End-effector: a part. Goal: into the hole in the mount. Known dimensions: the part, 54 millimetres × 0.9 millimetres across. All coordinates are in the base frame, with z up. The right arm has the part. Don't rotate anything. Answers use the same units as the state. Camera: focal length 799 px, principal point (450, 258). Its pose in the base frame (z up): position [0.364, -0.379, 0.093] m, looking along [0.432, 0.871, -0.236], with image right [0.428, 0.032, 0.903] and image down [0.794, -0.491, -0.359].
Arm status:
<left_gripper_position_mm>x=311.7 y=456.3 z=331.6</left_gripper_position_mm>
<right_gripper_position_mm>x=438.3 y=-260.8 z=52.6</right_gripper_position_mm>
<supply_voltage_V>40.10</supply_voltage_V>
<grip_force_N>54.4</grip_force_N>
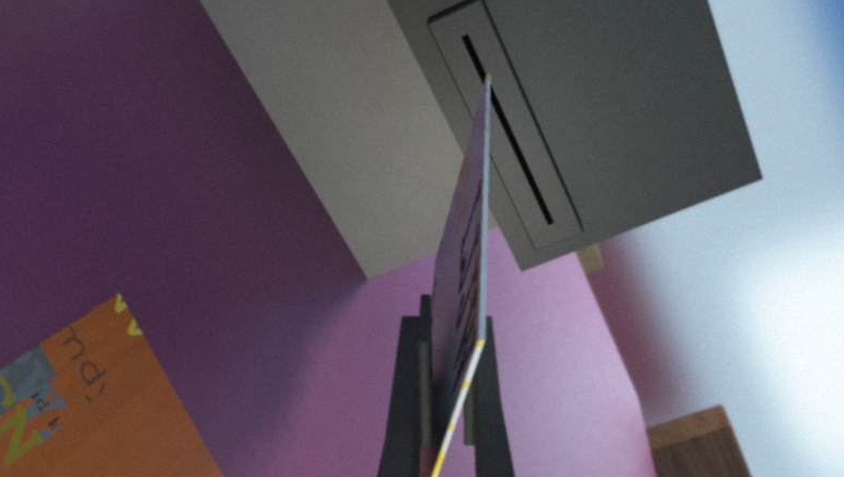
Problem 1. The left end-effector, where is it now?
x=311.7 y=456.3 z=331.6

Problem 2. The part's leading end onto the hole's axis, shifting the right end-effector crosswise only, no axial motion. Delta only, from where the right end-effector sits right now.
x=0.3 y=0.0 z=13.3

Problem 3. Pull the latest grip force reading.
54.4 N
